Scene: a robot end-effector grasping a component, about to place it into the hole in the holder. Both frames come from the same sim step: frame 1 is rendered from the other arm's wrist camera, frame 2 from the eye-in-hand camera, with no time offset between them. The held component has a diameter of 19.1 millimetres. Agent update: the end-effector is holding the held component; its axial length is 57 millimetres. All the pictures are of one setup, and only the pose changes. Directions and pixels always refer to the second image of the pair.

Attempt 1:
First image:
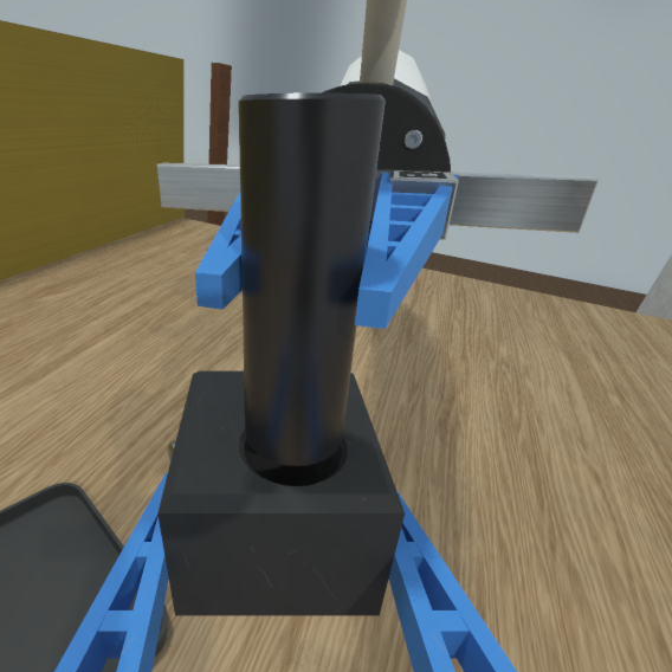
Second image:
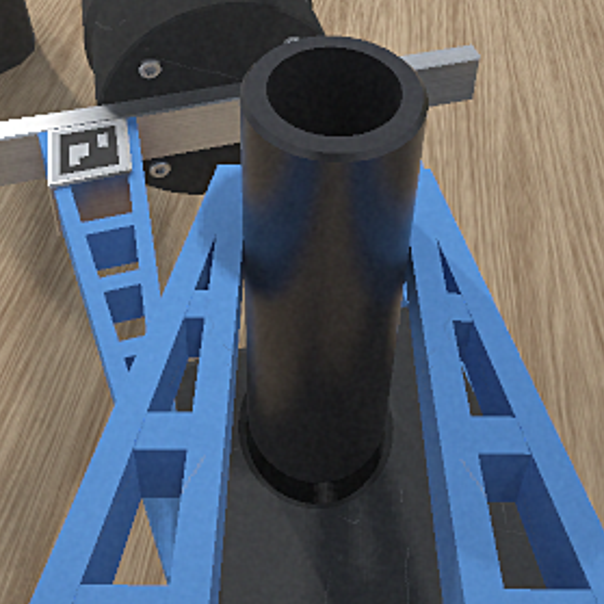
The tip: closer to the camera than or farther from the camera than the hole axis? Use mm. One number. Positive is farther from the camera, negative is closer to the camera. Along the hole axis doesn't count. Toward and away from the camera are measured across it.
0.0
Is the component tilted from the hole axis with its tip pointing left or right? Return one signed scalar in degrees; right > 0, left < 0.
0
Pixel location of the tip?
x=316, y=406

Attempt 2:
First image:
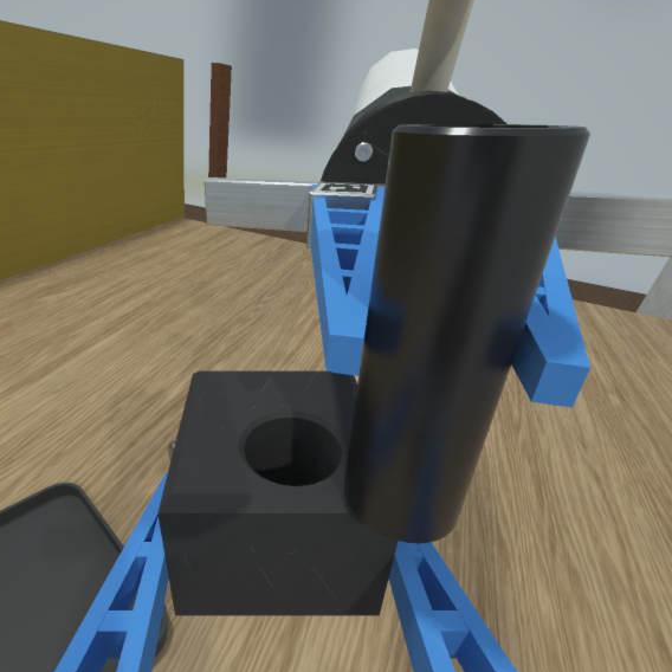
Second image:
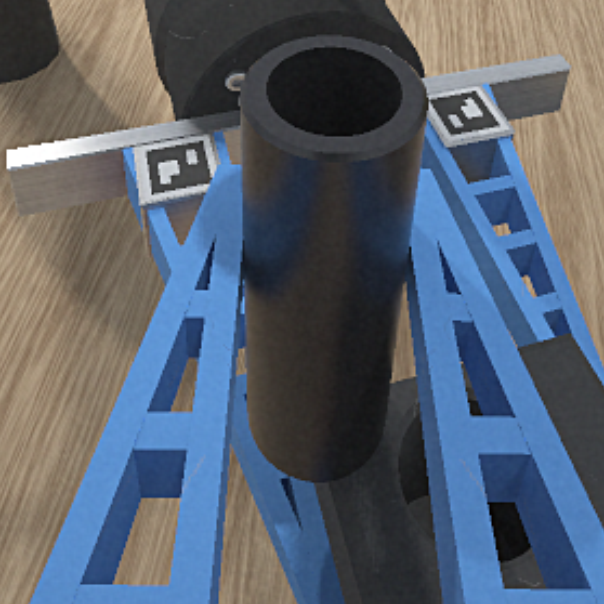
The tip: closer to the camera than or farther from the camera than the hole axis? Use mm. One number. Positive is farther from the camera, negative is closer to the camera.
+2.3
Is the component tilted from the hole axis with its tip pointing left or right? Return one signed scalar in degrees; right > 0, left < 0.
0
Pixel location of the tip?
x=316, y=406

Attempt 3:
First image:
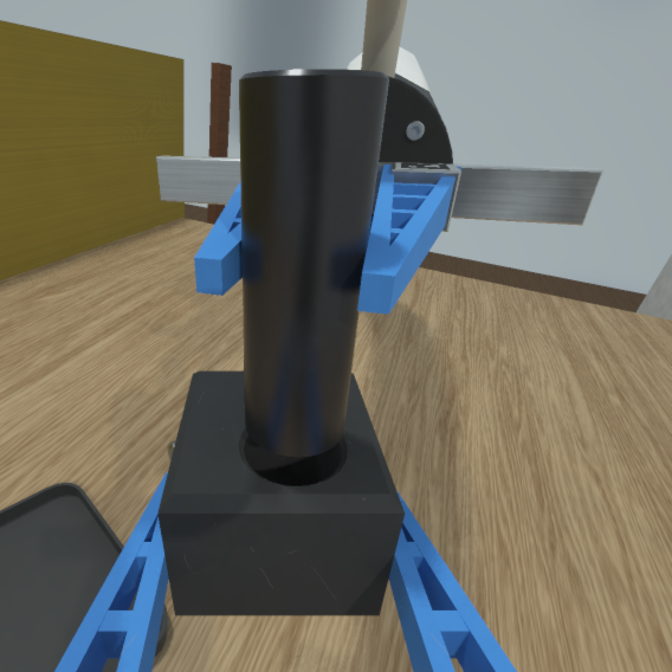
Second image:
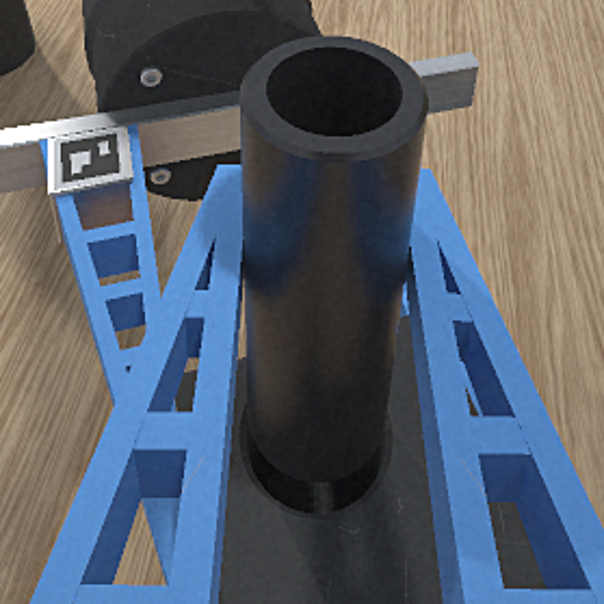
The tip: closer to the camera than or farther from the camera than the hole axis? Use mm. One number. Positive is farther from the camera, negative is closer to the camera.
+0.2
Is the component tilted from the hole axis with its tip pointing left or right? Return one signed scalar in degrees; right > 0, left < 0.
0
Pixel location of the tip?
x=316, y=406
